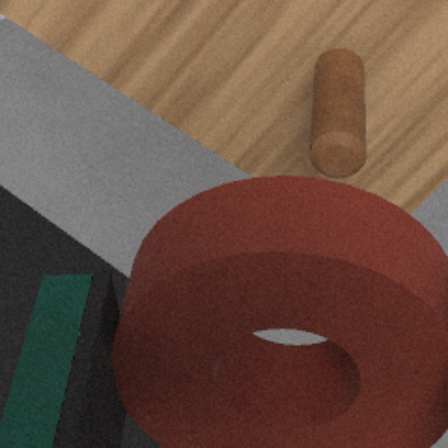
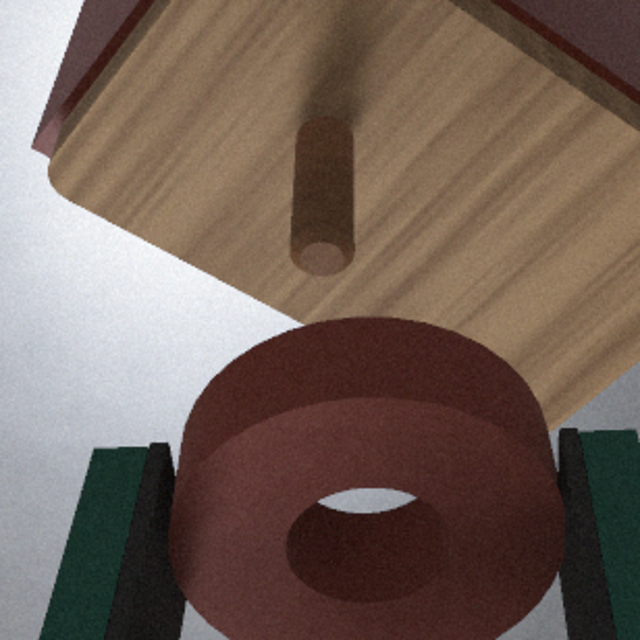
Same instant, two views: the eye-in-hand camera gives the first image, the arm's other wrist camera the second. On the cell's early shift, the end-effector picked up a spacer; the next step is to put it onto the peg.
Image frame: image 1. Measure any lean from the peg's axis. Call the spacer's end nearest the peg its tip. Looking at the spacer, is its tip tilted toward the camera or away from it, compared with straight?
toward
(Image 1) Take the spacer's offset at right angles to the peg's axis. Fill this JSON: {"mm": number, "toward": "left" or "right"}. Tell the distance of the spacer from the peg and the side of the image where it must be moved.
{"mm": 4.6, "toward": "right"}
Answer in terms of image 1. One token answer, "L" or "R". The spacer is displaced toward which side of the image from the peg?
L
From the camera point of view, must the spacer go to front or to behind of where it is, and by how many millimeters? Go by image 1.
To behind, 1.3 mm
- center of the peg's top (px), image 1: (338, 160)
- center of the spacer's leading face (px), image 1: (293, 298)
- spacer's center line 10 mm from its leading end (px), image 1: (287, 373)
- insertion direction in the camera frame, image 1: [0.04, -0.45, 0.89]
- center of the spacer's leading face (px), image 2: (365, 459)
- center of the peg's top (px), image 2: (322, 259)
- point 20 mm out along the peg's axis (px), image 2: (318, 389)
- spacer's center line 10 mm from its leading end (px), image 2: (368, 540)
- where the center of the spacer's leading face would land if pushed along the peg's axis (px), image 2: (362, 267)
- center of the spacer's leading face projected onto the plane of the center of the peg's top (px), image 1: (303, 150)
